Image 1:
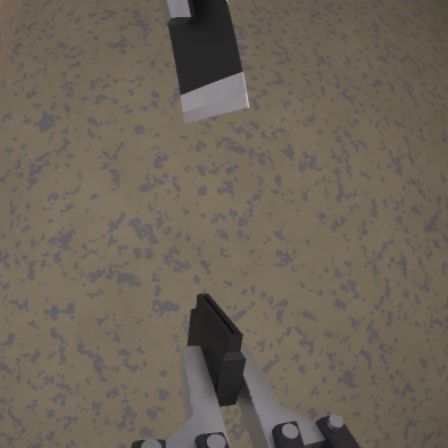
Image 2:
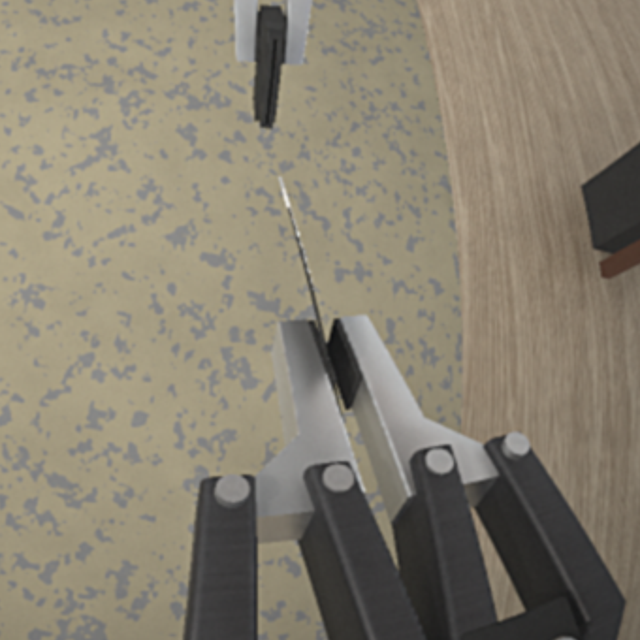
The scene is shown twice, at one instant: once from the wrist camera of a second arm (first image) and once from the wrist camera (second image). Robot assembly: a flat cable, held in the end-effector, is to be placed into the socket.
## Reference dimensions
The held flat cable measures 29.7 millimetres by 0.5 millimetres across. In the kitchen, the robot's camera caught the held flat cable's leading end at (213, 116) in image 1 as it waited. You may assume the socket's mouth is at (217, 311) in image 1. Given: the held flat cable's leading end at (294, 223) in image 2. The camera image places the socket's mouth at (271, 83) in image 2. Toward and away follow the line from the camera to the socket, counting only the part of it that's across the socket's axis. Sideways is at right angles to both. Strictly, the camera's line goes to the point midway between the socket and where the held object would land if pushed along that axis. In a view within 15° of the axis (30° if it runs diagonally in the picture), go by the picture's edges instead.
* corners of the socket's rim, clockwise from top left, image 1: (203, 295), (205, 295), (235, 332), (232, 332)
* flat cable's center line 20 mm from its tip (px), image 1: (203, 54)
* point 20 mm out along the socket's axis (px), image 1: (223, 247)
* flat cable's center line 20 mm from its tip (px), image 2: (311, 287)
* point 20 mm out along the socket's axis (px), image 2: (276, 116)
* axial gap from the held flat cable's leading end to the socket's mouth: 58.9 mm
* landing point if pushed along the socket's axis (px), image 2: (276, 98)
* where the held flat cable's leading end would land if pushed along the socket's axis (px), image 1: (206, 305)
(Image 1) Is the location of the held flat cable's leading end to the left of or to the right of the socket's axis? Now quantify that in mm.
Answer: 3.8 mm left
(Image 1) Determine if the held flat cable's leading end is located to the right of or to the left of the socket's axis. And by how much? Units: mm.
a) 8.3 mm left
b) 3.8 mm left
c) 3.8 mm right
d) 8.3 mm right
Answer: b
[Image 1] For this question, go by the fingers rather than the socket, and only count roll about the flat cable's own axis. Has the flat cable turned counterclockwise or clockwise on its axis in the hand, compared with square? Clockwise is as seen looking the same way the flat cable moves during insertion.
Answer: counterclockwise
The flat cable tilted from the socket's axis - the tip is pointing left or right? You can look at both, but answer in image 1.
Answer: right
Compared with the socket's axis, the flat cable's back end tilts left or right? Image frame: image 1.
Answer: left
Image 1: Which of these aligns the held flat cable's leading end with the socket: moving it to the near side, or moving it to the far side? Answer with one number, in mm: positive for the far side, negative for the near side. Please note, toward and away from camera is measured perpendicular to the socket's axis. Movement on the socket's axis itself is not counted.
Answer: -4.2
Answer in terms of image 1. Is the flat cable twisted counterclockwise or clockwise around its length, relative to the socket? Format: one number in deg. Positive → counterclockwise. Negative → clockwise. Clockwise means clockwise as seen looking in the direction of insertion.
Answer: 22
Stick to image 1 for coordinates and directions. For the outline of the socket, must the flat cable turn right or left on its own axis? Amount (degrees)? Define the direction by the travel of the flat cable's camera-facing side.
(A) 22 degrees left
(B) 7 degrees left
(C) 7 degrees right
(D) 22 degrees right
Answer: A
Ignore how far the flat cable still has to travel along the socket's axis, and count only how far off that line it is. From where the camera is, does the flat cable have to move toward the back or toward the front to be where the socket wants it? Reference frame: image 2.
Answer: front
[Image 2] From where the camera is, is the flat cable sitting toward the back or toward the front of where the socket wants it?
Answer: back
